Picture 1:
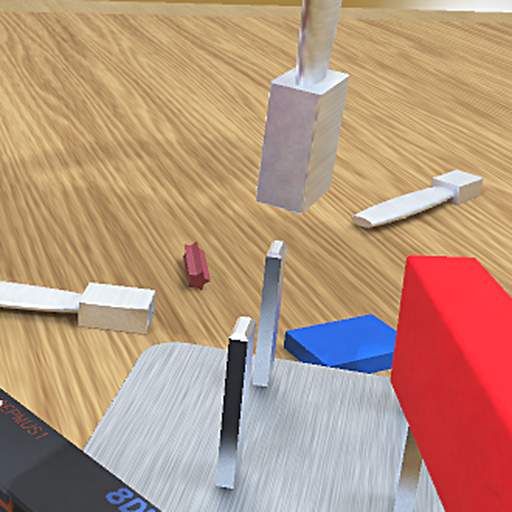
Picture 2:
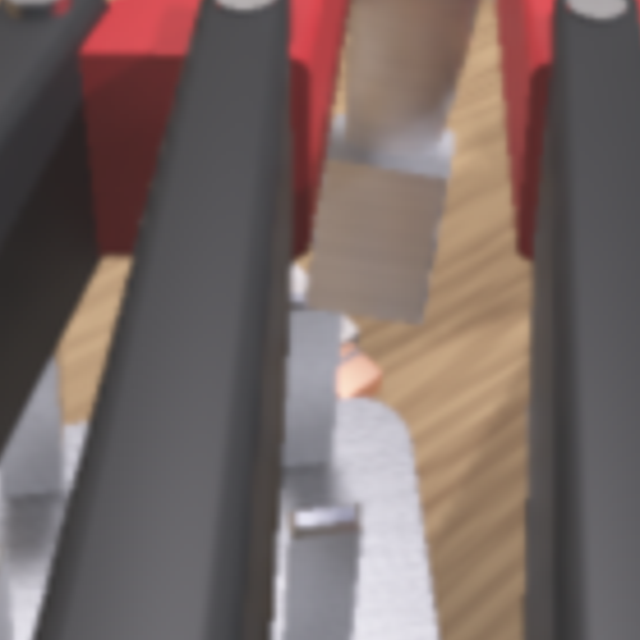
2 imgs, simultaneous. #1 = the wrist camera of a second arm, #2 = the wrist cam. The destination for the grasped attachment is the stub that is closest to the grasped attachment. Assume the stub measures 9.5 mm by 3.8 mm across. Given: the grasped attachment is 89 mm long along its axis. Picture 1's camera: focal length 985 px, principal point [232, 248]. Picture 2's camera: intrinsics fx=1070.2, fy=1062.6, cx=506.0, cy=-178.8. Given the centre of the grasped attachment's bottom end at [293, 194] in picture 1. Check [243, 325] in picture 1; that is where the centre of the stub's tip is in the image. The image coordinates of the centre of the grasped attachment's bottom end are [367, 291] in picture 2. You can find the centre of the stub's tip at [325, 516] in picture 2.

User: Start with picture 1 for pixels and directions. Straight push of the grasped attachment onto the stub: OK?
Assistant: No. Tilt the grasped attachment's tail end 4° further from the camera, pivoting on its bottom. Twist it 13° anticlockwise, as seen from its tail end. Shift the grasped attachment 7.1 mm to the left and 5.1 mm further from the camera. Then slide it straight on.
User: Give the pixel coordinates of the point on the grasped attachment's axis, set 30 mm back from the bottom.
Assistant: [317, 35]
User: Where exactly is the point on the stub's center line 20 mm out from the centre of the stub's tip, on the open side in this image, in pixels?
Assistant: [252, 233]
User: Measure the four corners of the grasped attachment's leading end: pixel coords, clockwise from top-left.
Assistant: [254, 201], [285, 175], [331, 188], [302, 215]
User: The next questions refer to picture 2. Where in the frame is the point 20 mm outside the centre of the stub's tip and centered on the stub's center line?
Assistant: [333, 405]
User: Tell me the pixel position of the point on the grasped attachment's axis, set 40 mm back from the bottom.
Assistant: [411, 18]
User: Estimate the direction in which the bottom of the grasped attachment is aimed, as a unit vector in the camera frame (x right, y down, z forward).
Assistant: [-0.17, 0.94, 0.30]
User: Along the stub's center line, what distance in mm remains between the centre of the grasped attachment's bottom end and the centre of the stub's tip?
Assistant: 30.6 mm
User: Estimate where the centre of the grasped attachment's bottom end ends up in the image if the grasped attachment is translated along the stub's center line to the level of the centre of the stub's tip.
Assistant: [353, 459]
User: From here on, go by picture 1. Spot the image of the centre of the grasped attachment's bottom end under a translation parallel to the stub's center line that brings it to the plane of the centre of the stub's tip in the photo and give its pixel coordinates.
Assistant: [277, 340]
